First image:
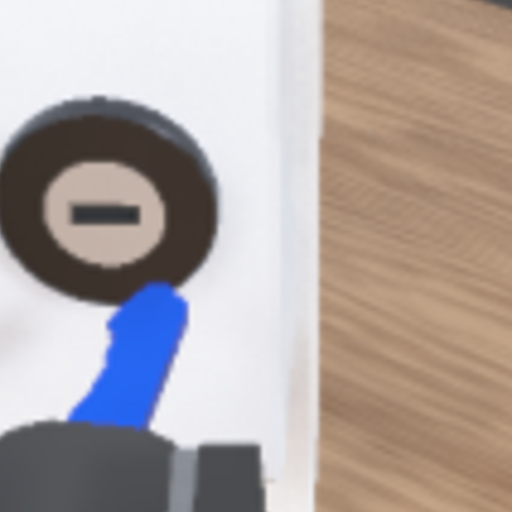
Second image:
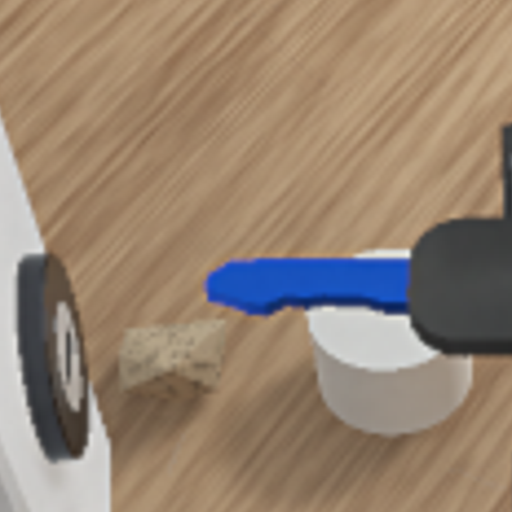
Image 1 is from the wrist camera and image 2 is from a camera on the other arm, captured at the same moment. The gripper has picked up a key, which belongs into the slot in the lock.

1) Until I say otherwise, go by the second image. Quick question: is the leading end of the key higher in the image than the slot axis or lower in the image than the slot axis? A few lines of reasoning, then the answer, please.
Leading end at [207, 288], slot at [68, 356]
Gap along the axis ≈ 17.5 mm
Pushed straight in, it lands at [68, 302]
Its miss has a component of 54.0 px toward the top of the picture
Scale that way ≈ 8.1 px/mm
Offset = 54.0 / 8.1 = 6.7 mm
Final answer: Higher
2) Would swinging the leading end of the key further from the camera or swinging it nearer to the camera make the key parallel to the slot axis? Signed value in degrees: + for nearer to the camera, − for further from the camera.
5
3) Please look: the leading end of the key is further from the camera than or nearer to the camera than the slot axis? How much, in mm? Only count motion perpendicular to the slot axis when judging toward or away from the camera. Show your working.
The second image: leading end at [207, 288], slot at [68, 356]
The first image: leading end at [159, 294], slot at [104, 214]
Let g be the gap along the axis, d the offset away from the second image's camera, and s the offset downward in the second image
s ≈ -6.7 mm
In the second image it looks 18.0 mm out along the axis: 0.98 g + 0.18 d = 18.0
In the first image it looks 7.5 mm across the axis (right is positive): 0.84 d - 0.54 s = 7.5
Solving: g = 17.5 mm, d = 4.6 mm
Final answer: Further, 4.6 mm
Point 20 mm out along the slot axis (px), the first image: [82, 314]
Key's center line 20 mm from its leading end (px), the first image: [115, 404]
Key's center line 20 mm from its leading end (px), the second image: [366, 286]
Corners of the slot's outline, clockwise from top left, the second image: [66, 324], [71, 339], [70, 388], [65, 374]
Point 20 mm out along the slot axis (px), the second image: [230, 340]
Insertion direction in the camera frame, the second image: [-0.99, 0.10, -0.02]
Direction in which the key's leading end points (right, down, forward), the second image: [-1.00, 0.00, 0.05]
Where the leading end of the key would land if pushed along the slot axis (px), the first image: [174, 207]
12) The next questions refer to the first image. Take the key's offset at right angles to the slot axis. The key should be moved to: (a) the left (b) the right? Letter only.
a
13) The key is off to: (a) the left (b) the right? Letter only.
b
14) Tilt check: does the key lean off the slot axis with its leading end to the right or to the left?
Right
